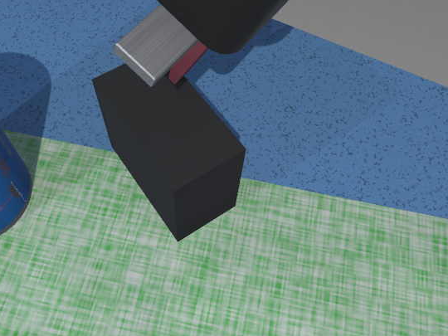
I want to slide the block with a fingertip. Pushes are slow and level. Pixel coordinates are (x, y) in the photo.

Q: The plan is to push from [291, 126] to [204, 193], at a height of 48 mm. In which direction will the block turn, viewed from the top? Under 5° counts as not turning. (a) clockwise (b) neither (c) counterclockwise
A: a
